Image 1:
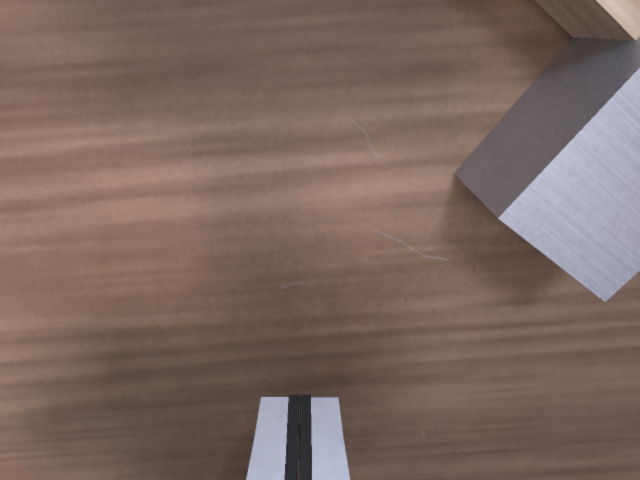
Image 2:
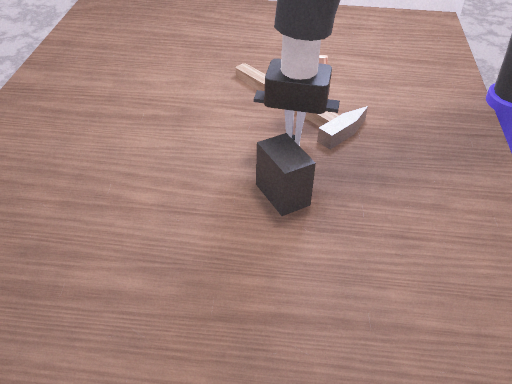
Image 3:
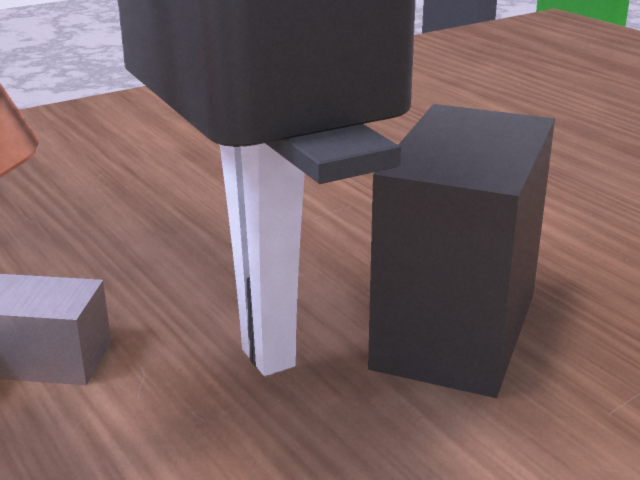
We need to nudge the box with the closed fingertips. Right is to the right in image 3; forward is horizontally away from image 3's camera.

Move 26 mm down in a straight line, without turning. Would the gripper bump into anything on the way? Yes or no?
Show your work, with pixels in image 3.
Path of the gripper's tip: (268, 360) to (270, 420)
Height above the table: 12 mm to -14 mm
After 13 mm, a finger hits the table at (254, 393).
Answer: Yes
